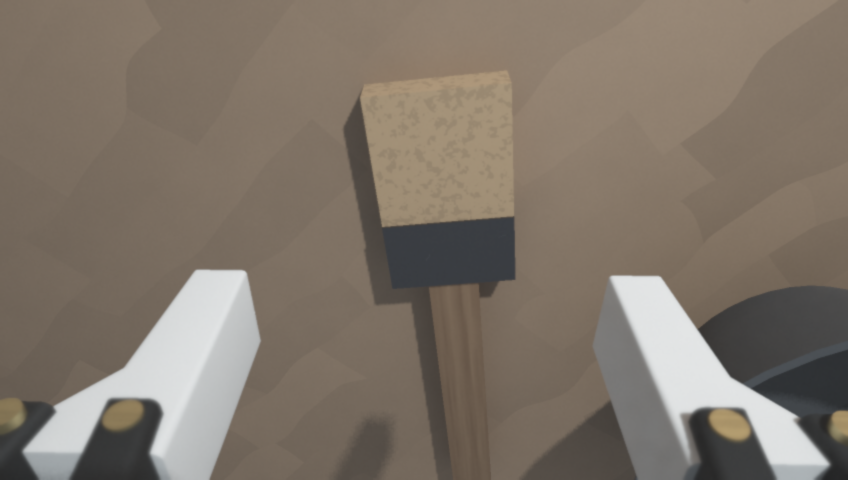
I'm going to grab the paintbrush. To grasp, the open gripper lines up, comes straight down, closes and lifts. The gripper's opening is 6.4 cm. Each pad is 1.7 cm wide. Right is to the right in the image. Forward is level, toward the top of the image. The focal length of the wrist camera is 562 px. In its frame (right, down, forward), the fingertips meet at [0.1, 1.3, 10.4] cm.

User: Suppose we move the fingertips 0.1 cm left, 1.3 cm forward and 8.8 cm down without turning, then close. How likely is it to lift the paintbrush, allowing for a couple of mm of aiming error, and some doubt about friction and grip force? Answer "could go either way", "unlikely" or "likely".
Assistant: likely

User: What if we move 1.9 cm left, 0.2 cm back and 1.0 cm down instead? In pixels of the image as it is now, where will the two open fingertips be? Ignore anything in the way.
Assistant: [174, 285] and [491, 290]

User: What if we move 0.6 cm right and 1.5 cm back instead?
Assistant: [296, 364] and [616, 369]

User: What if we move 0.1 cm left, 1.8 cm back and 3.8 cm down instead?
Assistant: [299, 265] and [546, 268]
